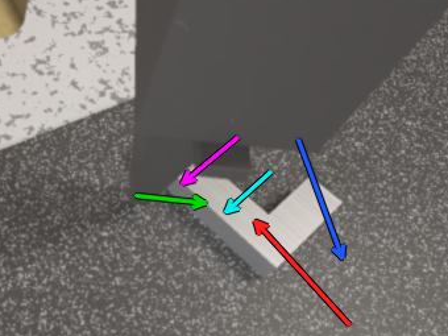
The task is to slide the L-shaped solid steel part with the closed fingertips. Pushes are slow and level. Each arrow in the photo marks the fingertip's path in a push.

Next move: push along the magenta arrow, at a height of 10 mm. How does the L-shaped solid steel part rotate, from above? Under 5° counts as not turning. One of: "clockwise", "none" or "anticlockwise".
anticlockwise
